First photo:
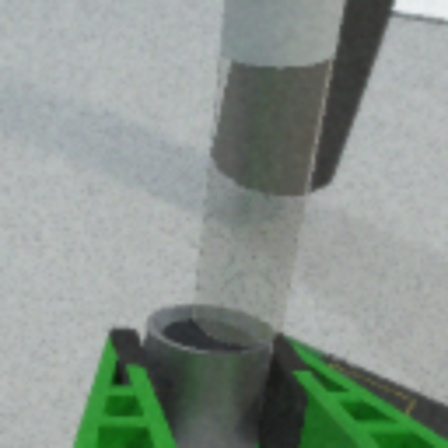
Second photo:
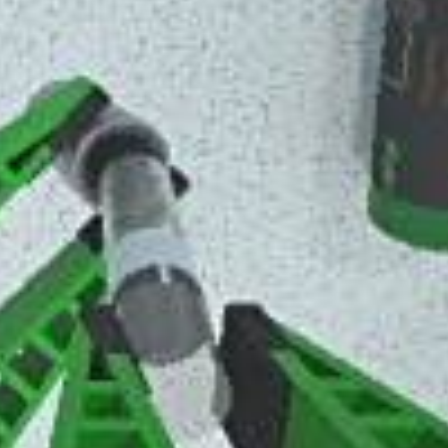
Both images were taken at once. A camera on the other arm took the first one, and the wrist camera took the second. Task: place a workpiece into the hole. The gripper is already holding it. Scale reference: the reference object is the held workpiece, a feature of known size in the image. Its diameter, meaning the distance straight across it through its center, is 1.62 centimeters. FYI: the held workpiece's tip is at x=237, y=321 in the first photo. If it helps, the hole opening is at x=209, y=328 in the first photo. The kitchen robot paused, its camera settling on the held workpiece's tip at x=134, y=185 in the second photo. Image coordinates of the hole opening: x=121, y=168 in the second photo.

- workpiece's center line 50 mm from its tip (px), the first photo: x=276, y=46
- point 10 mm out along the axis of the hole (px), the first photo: x=216, y=277
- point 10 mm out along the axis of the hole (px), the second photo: x=132, y=177
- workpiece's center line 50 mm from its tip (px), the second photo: x=150, y=268
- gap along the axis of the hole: 1.7 mm
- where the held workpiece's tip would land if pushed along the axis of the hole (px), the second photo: x=132, y=184
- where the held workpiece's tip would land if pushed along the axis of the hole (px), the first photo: x=235, y=330

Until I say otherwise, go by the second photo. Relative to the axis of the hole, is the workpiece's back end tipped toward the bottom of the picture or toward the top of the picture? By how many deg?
down, 6°

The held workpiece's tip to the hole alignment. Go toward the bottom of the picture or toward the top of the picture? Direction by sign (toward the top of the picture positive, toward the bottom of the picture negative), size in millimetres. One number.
3.8

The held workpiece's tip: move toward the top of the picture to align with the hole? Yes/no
yes

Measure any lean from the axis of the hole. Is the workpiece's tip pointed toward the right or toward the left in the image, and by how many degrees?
Toward the right, 11°

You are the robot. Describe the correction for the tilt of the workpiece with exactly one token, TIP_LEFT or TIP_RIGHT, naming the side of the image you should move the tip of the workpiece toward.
TIP_LEFT

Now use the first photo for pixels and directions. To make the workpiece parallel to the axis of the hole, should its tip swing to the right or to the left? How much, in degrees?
left, 1°

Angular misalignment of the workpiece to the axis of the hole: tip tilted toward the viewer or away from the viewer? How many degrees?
away, 12°

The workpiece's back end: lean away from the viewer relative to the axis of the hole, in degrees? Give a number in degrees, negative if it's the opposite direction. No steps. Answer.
-12
